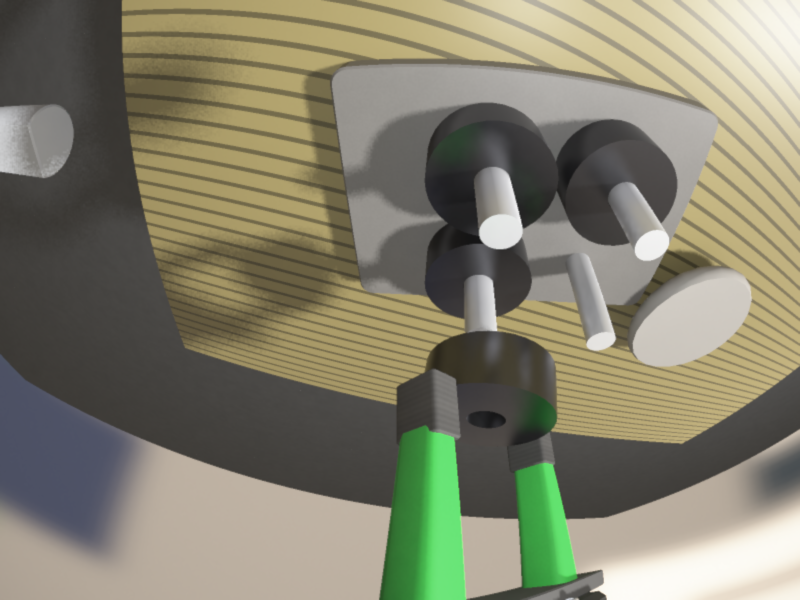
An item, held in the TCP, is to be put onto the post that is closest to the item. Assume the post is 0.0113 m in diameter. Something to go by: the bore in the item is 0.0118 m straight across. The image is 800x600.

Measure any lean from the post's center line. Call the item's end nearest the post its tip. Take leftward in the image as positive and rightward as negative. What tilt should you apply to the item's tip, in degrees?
6°
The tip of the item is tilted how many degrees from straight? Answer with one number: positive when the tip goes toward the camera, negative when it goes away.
-3°
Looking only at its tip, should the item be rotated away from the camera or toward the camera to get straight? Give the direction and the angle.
Toward the camera, 3°
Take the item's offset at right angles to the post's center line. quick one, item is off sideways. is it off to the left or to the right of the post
to the right
